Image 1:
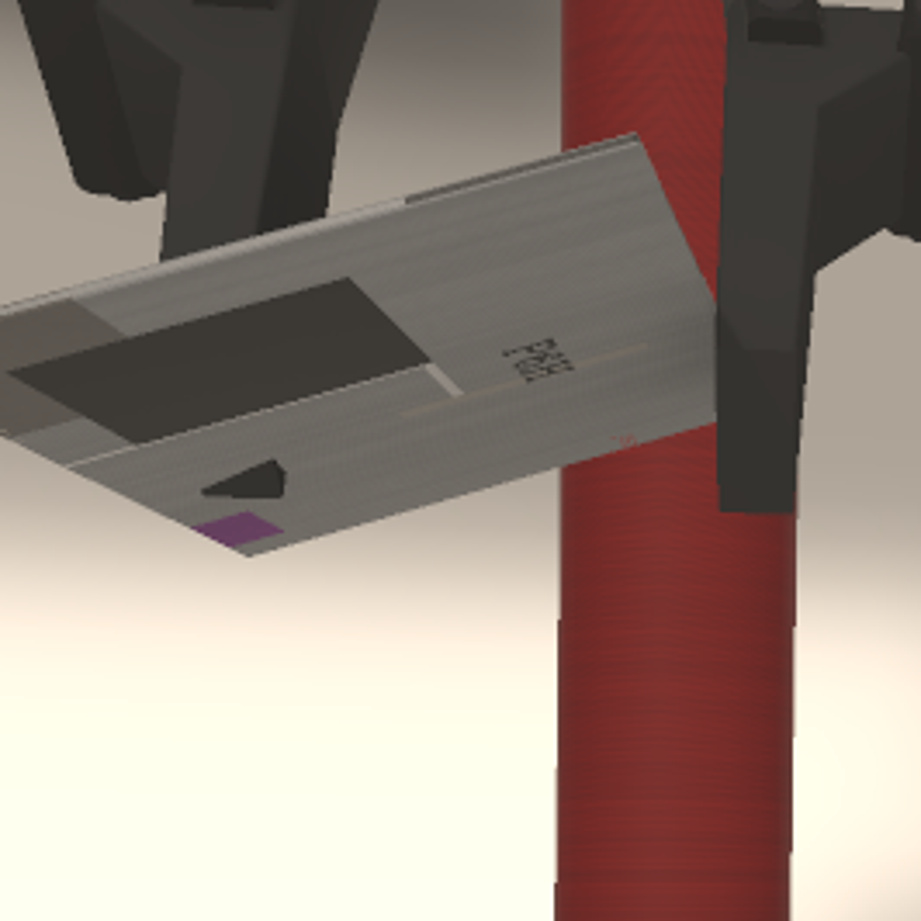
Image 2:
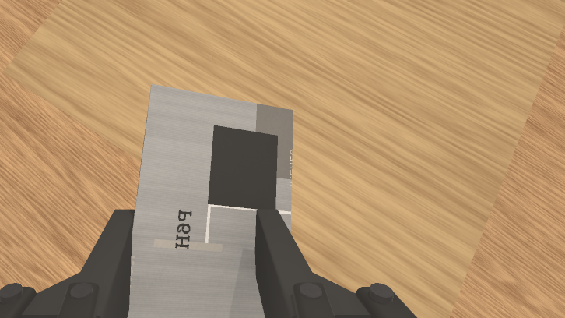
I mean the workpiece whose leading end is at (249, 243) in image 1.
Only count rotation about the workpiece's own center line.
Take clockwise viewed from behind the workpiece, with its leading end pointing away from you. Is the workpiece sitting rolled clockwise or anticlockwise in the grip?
Clockwise

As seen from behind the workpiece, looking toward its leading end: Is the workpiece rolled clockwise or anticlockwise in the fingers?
Clockwise

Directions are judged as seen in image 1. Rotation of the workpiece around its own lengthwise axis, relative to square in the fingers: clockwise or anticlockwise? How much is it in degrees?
Anticlockwise, 18 degrees
